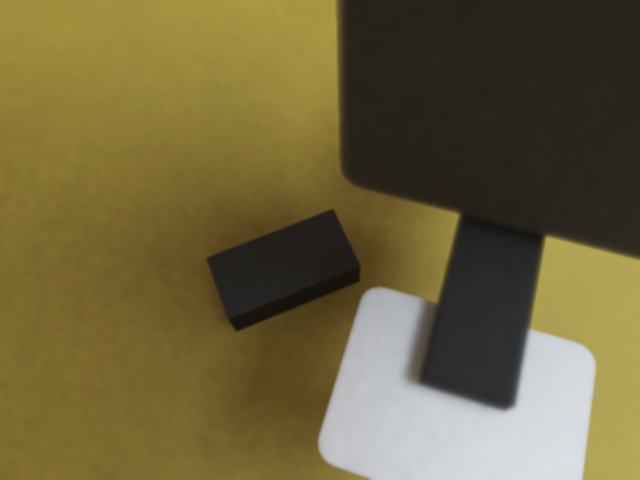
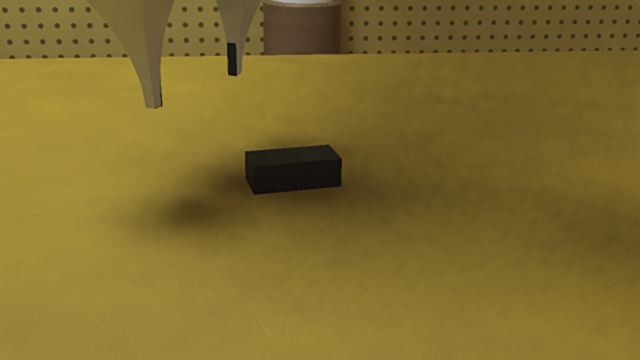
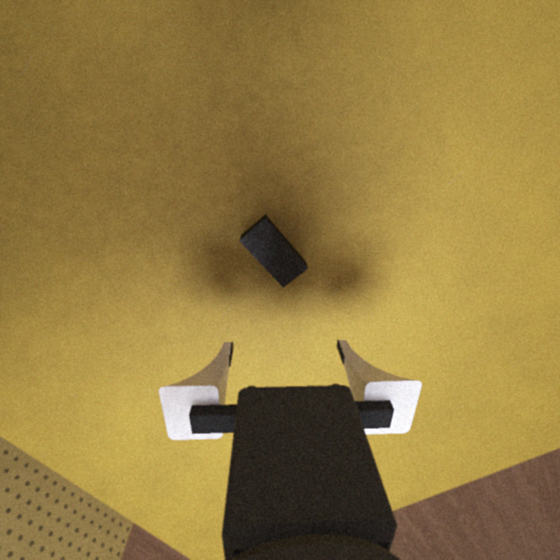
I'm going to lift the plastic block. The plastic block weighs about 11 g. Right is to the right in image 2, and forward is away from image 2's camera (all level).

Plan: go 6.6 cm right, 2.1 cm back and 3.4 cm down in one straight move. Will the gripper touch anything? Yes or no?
No
